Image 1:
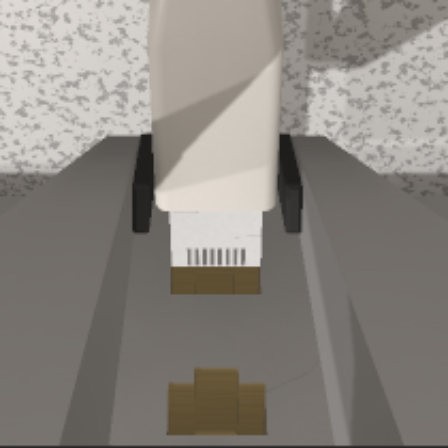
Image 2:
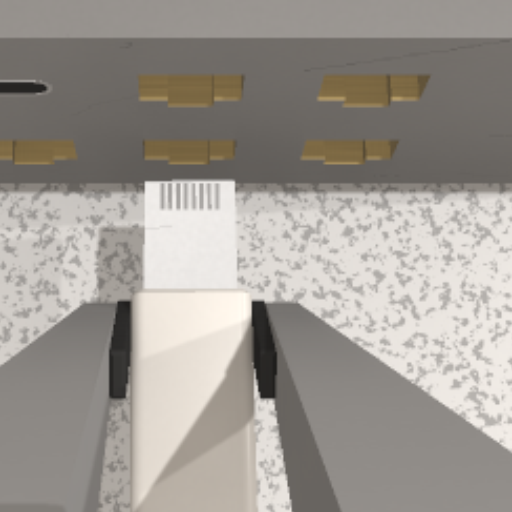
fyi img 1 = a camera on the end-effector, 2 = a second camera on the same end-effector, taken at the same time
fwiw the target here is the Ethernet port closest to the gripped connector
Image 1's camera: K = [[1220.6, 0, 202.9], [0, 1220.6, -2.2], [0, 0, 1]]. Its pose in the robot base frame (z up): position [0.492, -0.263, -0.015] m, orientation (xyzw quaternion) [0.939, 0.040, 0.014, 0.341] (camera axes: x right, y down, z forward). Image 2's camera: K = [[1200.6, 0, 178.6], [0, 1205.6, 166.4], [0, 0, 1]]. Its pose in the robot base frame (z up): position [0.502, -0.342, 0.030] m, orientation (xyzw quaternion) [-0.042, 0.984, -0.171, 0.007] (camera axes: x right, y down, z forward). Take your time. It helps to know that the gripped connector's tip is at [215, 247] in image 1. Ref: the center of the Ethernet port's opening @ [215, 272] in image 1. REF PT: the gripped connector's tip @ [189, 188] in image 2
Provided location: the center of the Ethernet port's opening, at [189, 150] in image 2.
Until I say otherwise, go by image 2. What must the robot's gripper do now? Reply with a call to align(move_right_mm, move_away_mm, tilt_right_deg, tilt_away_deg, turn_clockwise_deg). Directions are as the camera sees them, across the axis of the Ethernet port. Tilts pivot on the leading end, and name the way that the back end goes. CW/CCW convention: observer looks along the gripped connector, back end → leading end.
align(0.0, 0.0, 0, 0, 0)
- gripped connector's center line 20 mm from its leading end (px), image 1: [215, 144]
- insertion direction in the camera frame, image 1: [0.00, 0.77, 0.64]
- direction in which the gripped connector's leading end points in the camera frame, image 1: [0.01, 0.77, 0.64]
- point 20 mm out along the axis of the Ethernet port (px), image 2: [189, 298]
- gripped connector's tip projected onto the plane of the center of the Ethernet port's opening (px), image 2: [189, 150]
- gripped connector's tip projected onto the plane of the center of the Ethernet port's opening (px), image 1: [215, 272]
